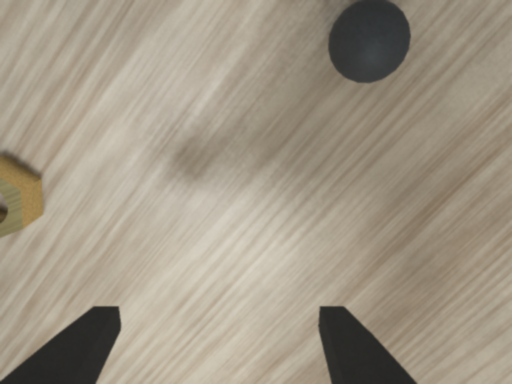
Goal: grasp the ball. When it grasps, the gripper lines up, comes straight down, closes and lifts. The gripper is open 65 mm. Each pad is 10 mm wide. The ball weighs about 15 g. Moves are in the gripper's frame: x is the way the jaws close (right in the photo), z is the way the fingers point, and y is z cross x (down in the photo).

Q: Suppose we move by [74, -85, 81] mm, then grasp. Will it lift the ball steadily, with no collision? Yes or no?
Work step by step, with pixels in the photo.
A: Open fingertips: [320, 48] and [459, 50]
Their height above the table: 20 mm
Way in: clear.
The fingers overlap it by 17 mm from their tips.
Width at the pads: 35 mm
Once gripped, the pads press on it about 10° from head-on.
Weight: about 15 g
Center of mass: [368, 42], 3 mm horizontally from the middle of where it's gripped
The pads can hold that.
Answer: Yes
